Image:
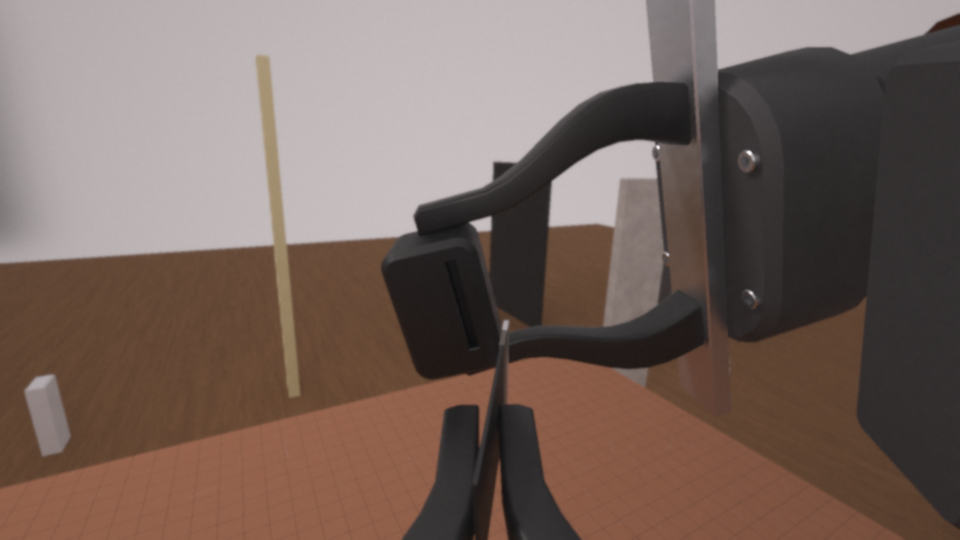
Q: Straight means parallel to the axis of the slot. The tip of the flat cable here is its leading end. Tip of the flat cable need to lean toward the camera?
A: No

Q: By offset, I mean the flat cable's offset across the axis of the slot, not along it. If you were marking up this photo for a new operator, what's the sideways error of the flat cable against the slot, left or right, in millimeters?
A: Right, 10.0 mm

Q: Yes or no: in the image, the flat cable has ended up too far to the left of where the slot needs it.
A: No

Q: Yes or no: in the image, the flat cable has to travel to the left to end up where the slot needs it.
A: Yes

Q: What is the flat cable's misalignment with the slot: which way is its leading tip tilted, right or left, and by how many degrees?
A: Right, 8.3 degrees

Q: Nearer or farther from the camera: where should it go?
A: nearer

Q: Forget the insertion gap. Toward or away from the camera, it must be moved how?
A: Toward the camera

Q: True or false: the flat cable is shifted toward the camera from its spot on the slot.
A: False

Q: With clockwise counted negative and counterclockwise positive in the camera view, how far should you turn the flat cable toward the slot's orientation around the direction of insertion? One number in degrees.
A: +12.4°
